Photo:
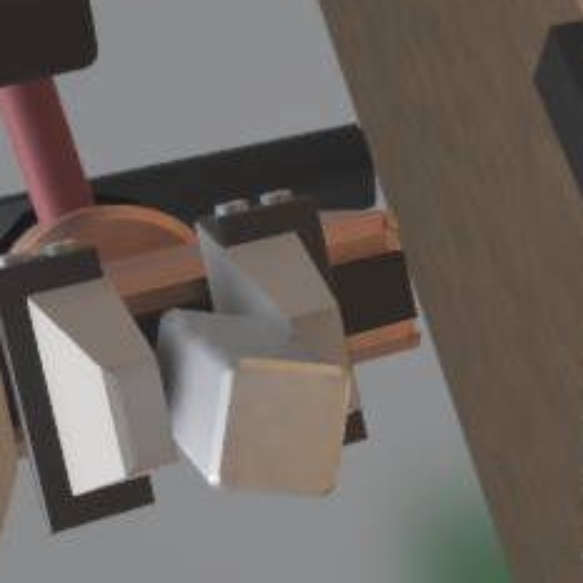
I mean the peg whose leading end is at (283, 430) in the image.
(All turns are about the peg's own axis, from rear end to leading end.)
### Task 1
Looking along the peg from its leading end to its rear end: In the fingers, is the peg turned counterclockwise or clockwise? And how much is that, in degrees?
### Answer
clockwise, 20°

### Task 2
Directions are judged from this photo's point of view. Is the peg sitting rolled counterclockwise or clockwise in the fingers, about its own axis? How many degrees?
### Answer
clockwise, 20°
